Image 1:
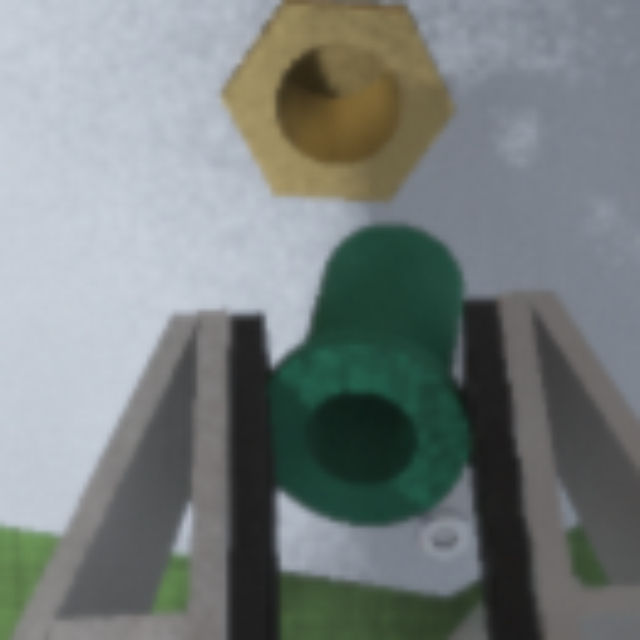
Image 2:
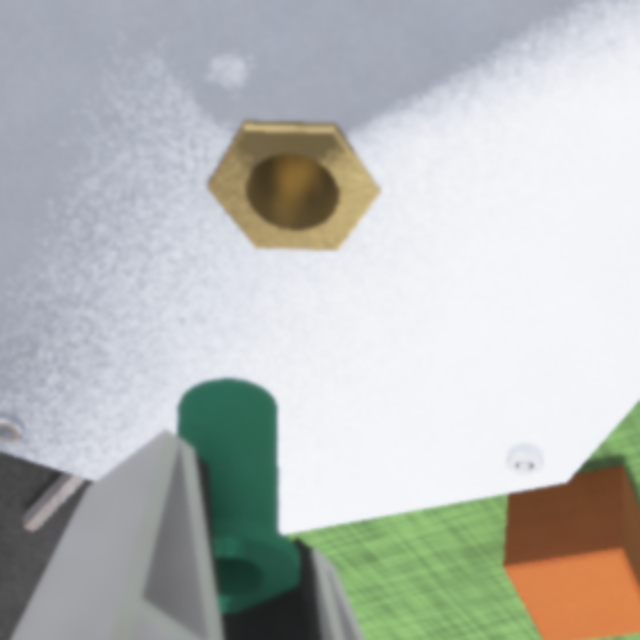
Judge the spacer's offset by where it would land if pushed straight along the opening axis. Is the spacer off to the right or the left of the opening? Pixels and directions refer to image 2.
It's off to the left.

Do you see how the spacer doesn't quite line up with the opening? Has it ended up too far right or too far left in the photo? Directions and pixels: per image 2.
It's ended up too far left.

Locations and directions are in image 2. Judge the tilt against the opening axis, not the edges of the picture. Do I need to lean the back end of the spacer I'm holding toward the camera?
Yes.

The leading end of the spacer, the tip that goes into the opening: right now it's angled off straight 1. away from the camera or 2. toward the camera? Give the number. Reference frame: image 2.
2

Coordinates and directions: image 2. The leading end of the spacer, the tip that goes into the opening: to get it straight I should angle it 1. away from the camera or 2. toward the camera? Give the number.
1

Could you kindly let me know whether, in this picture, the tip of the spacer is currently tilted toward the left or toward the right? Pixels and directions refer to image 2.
The tip is tilted toward the left.

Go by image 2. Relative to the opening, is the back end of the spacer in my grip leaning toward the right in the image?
Yes

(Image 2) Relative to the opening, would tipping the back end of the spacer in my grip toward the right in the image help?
No

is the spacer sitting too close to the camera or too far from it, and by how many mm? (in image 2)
too close to the camera, 2.5 mm

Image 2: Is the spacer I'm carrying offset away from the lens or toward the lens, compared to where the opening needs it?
It's offset toward the lens.
